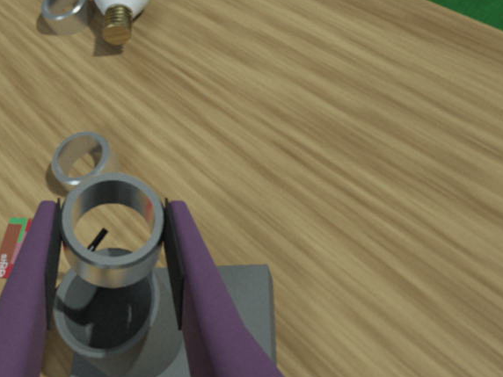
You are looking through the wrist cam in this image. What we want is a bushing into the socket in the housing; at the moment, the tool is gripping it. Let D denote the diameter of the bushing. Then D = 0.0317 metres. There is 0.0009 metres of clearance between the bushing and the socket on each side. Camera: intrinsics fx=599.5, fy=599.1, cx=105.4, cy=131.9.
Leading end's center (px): x=112, y=238
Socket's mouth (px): x=104, y=299
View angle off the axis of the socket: 29 degrees
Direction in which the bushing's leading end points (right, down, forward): [0.00, 0.56, 0.83]
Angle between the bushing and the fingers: 53 degrees
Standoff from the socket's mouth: 30.4 mm
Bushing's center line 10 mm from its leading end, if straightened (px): x=101, y=224
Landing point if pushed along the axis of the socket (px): x=140, y=275

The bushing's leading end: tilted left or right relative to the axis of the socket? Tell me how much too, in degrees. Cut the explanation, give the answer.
20 degrees left

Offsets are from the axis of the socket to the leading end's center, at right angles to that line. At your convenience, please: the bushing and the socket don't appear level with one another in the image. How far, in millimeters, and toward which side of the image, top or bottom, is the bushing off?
Toward the top, 7.0 mm

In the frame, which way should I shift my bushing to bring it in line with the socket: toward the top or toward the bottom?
bottom
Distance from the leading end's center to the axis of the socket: 15.3 mm
